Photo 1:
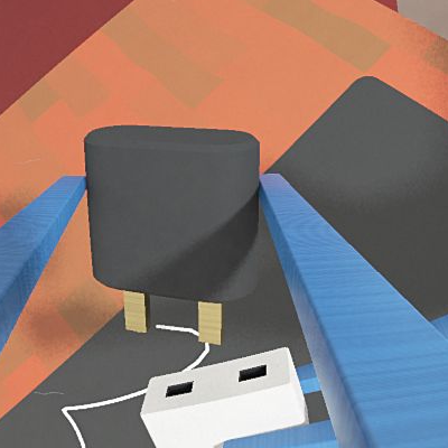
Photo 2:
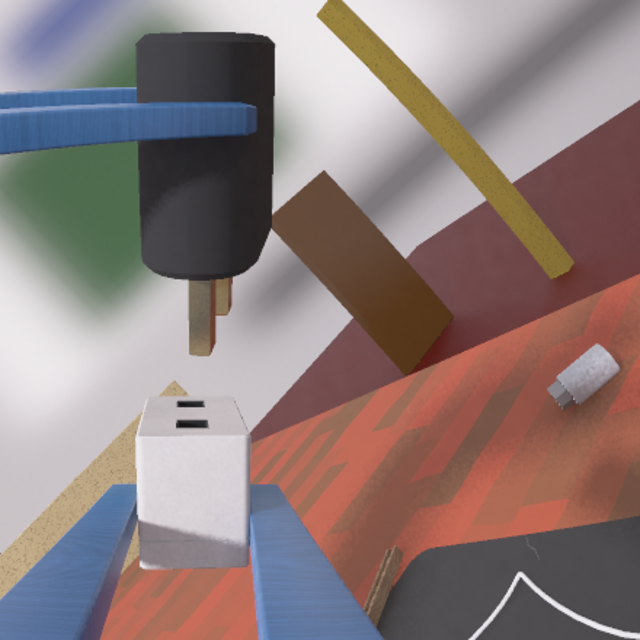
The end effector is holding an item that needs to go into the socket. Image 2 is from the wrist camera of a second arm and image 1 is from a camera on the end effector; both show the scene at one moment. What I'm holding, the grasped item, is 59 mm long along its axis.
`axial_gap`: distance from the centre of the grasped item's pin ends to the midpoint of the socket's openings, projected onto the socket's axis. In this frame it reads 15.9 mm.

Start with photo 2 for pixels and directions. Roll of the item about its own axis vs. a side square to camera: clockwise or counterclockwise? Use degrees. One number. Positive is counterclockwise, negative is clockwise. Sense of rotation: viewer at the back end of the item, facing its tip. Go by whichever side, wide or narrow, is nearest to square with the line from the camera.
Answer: -9.7

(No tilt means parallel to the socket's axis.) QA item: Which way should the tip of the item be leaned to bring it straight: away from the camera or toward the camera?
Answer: The tip should be leaned 17.8° toward the camera.

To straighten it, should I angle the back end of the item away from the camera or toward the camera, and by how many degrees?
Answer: Away from the camera, 17.8 degrees

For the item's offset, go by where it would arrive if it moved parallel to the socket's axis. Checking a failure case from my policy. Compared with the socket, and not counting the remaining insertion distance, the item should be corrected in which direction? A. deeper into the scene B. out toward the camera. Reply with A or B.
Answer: B

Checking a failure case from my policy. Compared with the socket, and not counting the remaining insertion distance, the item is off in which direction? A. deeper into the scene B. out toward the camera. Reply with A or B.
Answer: A

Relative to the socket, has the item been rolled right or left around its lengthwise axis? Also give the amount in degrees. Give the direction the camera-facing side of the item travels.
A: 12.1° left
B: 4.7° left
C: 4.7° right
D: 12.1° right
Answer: A

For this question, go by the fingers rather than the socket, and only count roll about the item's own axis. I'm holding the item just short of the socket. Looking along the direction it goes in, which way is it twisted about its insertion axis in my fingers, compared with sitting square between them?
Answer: Clockwise

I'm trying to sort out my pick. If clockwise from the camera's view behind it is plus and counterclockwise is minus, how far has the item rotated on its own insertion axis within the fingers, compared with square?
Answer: 17.3°

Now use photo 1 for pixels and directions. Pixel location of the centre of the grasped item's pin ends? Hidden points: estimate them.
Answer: (174, 335)

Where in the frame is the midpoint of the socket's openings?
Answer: (215, 381)

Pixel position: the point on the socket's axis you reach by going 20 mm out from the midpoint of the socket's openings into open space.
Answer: (193, 325)

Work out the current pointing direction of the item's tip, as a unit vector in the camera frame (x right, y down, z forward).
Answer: [0.01, 0.98, 0.19]

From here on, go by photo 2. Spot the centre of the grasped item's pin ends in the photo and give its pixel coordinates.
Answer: (212, 329)

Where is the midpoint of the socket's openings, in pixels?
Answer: (191, 413)

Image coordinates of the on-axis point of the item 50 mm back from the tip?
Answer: (211, 80)

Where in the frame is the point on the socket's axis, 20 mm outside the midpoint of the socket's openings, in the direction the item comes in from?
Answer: (190, 311)

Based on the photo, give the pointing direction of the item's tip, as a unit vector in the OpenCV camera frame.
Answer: [0.00, 0.88, 0.48]

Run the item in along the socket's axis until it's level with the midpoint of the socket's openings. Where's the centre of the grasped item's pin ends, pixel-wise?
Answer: (212, 406)

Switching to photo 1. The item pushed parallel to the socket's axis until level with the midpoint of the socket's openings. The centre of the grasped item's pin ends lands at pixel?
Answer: (192, 378)

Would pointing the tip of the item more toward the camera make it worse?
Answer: No
